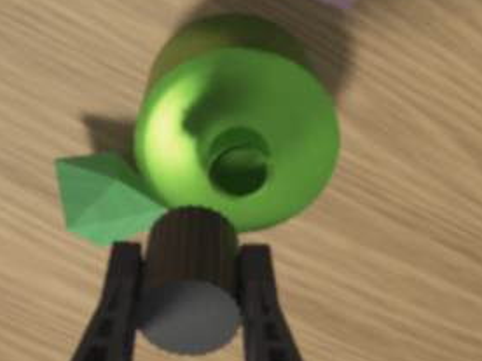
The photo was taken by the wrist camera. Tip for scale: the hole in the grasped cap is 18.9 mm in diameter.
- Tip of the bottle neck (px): [240, 173]
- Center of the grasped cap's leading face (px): [193, 243]
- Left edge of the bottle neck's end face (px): [207, 175]
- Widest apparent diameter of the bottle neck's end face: 66 px
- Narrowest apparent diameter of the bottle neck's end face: 57 px
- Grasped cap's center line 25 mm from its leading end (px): [188, 308]
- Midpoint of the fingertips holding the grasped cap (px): [190, 261]
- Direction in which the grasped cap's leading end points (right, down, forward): [0.01, -0.42, 0.91]
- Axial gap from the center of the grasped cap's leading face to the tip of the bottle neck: 22.4 mm
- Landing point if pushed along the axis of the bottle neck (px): [194, 198]
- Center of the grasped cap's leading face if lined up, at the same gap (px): [245, 217]
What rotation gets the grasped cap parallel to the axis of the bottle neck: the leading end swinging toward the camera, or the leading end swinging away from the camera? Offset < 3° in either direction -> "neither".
neither
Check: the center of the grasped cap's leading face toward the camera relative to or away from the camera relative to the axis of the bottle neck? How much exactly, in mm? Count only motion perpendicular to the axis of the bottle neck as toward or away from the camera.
Away, 7.3 mm
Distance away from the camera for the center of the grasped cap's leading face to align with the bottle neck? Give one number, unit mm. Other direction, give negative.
-7.3
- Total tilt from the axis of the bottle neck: 2.0°
